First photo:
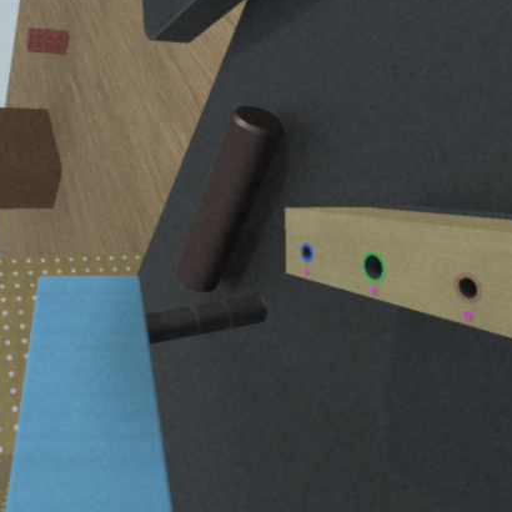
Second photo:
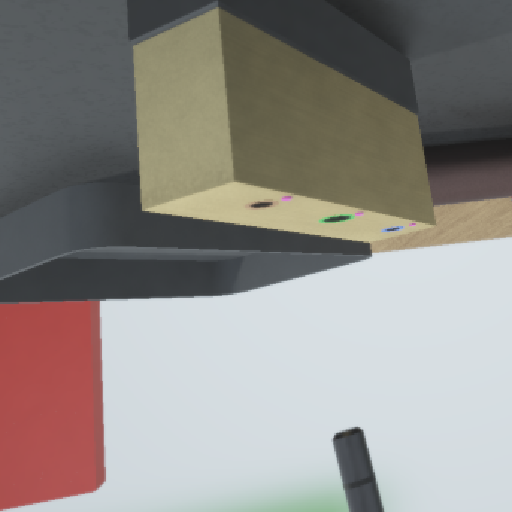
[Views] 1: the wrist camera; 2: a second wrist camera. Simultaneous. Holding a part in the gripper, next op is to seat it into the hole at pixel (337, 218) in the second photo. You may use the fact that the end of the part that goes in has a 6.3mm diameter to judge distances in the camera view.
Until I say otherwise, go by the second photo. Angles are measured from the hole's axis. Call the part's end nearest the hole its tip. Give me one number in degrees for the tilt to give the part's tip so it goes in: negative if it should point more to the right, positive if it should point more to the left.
-7°
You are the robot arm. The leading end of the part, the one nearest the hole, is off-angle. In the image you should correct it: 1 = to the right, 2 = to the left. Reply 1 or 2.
1
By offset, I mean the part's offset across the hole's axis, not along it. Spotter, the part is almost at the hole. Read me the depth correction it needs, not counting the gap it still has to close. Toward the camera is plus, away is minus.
-15.3 mm
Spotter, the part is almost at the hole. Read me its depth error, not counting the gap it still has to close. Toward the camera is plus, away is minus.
+15.3 mm
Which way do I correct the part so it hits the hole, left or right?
right
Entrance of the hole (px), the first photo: (373, 267)
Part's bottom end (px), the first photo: (261, 307)
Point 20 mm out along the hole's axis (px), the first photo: (311, 269)
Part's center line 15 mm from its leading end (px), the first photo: (200, 318)
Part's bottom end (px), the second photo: (346, 429)
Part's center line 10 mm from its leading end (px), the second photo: (359, 483)
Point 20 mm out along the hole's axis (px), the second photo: (348, 304)
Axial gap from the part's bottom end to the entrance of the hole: 44.9 mm
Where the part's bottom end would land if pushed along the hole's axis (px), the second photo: (318, 206)
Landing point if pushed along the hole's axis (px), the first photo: (420, 297)
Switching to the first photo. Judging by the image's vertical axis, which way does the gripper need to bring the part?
Up
